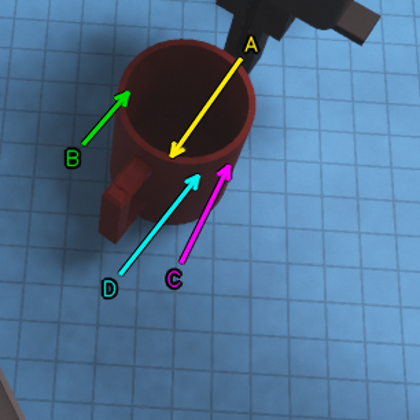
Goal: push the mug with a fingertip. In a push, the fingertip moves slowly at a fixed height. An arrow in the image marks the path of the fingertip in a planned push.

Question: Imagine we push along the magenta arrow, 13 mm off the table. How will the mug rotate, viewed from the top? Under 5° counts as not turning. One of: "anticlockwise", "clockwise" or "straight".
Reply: anticlockwise
